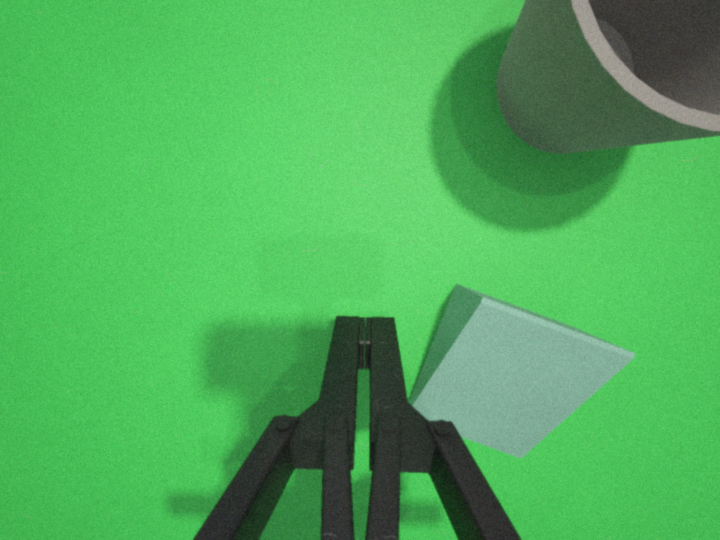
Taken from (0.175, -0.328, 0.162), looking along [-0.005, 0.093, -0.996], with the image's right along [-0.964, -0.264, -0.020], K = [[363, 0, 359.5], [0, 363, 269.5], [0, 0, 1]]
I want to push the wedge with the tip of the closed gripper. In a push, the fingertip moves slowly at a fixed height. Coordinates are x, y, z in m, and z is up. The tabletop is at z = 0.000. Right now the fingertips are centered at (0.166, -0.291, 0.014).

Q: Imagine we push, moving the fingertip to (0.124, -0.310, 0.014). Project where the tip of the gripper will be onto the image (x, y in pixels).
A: (476, 313)

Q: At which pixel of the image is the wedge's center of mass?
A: (506, 362)

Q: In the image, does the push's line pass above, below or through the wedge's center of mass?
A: Above it

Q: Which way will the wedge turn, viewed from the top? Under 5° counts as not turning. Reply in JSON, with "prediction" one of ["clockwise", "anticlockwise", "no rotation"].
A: {"prediction": "clockwise"}

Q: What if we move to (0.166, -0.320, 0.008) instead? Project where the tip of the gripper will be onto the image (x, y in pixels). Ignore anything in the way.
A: (383, 261)

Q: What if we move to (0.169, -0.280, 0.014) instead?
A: (350, 352)
